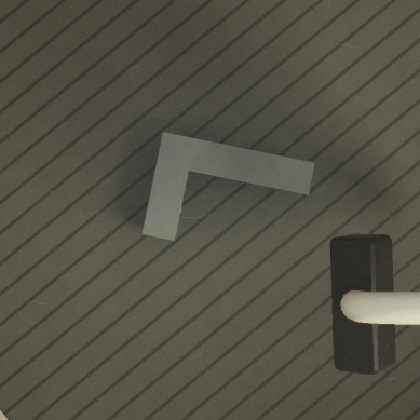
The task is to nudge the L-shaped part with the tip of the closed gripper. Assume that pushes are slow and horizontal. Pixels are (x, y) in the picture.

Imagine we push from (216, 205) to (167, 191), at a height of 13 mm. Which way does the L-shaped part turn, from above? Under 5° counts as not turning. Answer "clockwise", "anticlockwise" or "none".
clockwise
